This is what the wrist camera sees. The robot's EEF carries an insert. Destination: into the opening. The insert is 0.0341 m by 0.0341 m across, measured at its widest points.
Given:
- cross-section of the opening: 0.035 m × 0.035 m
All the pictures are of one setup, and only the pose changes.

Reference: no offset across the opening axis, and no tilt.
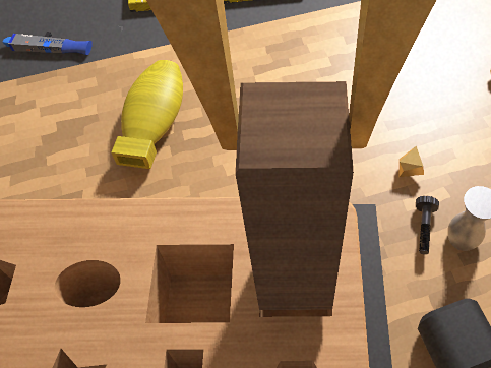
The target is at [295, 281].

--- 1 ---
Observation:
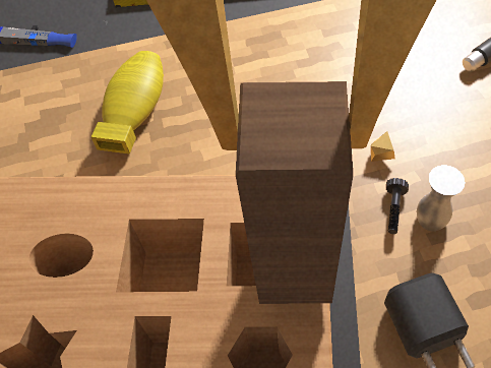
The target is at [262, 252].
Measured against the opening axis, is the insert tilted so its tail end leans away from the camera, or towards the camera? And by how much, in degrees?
Towards, 3 degrees
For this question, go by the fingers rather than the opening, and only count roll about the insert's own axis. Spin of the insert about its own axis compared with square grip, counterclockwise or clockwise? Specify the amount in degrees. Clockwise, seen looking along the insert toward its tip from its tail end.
0 degrees
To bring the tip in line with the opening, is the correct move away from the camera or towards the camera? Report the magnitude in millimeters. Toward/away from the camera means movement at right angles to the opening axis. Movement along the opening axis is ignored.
Away, 13.5 mm
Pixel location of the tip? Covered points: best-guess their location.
[295, 269]
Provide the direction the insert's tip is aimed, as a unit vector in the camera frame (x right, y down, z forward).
[0.01, 0.55, 0.84]

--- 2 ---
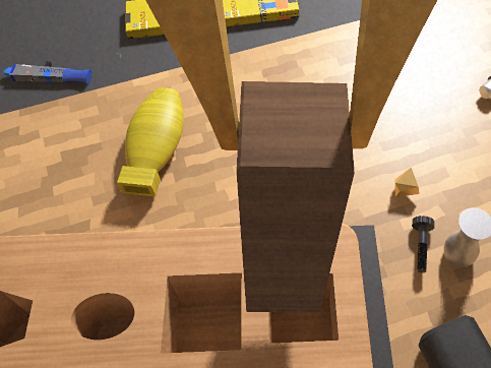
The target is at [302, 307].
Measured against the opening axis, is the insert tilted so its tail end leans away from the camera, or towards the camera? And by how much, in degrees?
Away, 1 degree
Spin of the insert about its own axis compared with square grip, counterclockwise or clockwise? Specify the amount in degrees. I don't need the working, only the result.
0 degrees
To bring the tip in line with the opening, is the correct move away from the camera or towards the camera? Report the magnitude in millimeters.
Towards, 5.1 mm
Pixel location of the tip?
[283, 277]
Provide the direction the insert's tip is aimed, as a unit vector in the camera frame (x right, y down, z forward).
[-0.04, 0.58, 0.81]

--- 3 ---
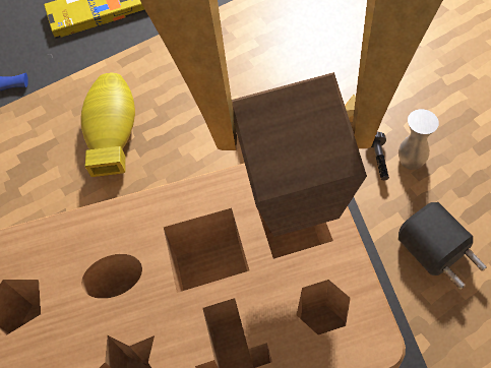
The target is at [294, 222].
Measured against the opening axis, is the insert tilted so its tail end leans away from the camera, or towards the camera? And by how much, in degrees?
Towards, 21 degrees
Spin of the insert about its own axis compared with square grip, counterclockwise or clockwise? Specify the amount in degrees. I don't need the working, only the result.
Counterclockwise, 15 degrees
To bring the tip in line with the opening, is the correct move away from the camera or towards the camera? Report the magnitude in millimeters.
Away, 2.8 mm
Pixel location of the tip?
[297, 195]
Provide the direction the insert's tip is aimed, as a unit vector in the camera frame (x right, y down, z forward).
[0.02, 0.25, 0.97]

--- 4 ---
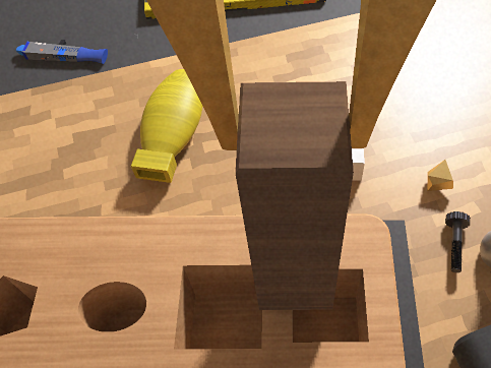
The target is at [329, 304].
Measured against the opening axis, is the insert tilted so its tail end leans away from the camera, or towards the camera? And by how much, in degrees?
0 degrees
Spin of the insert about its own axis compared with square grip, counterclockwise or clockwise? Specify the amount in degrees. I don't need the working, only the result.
0 degrees
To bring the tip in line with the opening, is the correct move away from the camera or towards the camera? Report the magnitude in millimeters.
Towards, 11.8 mm
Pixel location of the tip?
[295, 275]
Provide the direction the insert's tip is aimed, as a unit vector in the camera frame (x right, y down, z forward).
[0.01, 0.57, 0.82]

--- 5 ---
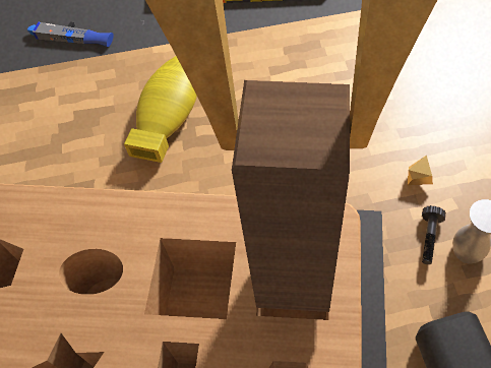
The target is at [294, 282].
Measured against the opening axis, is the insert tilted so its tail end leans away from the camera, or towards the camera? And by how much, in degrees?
0 degrees
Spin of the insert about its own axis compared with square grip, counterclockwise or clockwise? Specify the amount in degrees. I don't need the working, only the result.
Clockwise, 4 degrees
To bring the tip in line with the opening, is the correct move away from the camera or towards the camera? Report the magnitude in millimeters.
0.0 mm
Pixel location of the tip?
[294, 275]
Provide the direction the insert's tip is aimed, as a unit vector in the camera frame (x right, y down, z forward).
[0.01, 0.57, 0.82]

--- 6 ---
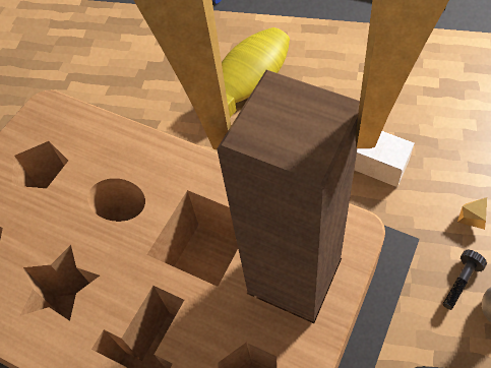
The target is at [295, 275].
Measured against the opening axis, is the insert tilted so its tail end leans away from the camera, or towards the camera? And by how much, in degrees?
0 degrees
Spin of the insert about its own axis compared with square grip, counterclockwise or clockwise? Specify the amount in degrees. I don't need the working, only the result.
Clockwise, 25 degrees
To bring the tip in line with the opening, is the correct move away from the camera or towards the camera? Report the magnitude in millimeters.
0.0 mm
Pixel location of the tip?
[295, 275]
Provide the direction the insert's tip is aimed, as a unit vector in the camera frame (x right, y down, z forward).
[0.02, 0.57, 0.82]

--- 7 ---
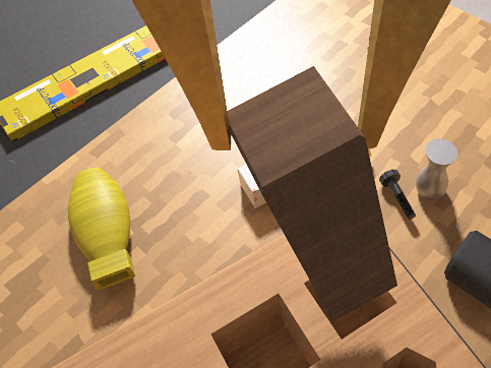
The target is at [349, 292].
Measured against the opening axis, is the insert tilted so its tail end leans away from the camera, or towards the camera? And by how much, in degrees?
Towards, 4 degrees
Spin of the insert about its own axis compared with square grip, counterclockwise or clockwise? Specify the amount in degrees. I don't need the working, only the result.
Counterclockwise, 25 degrees
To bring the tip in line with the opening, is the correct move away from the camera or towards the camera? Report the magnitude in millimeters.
Away, 2.7 mm
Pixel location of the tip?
[348, 273]
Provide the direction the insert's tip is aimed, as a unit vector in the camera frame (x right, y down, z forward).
[0.23, 0.56, 0.80]
